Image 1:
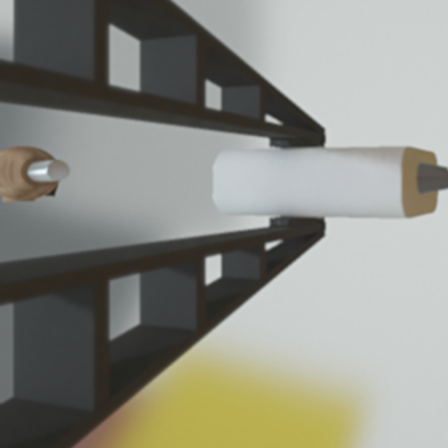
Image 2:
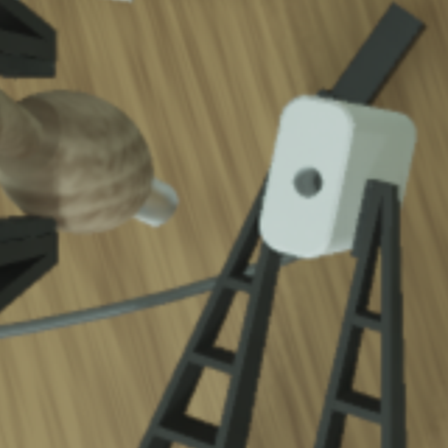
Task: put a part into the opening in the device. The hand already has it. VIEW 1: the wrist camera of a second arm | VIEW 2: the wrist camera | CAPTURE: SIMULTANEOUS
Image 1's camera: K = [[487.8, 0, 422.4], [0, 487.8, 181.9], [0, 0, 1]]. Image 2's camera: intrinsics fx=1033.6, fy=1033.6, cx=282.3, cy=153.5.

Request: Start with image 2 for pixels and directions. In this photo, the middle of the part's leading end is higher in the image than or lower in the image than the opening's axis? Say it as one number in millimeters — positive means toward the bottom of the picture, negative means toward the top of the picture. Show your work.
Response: Leading end at [158, 204], opening at [308, 182]
Gap along the axis ≈ 60.0 mm
Pushed straight in, it lands at [317, 195]
Its miss has a component of 13.7 px toward the bottom of the picture
Scale that way ≈ 5.25 px/mm
Offset = 13.7 / 5.25 = 2.6 mm
=> 2.6

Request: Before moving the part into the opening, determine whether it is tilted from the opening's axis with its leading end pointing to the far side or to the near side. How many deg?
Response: 2° to the far side

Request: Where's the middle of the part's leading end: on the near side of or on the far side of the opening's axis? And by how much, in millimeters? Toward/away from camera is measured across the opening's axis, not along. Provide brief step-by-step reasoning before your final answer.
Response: Image 2: leading end at [158, 204], opening at [308, 182]
Image 1: leading end at [58, 170], opening at [250, 178]
Let g be the gap along the axis, d the offset away from image 2's camera, and s the offset downward in image 2
s ≈ 2.6 mm
In image 2 it looks 20.4 mm out along the axis: 0.37 g + 0.93 d - 0.02 s = 20.4
In image 1 it looks 50.2 mm out along the axis: 0.82 g + 0.15 d + 0.56 s = 50.2
Solving: g = 59.8 mm, d = -1.8 mm
=> 1.8 mm to the near side
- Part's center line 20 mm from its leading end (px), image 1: [26, 173]
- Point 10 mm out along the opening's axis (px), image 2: [287, 182]
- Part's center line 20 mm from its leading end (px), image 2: [82, 166]
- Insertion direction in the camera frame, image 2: [0.39, 0.02, 0.92]
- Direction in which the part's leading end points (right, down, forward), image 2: [0.35, 0.27, 0.90]
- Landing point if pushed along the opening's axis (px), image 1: [245, 168]

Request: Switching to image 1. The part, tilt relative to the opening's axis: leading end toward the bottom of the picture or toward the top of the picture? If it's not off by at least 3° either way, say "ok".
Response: ok

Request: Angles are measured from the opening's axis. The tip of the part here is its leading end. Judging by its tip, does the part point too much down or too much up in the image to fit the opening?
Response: up
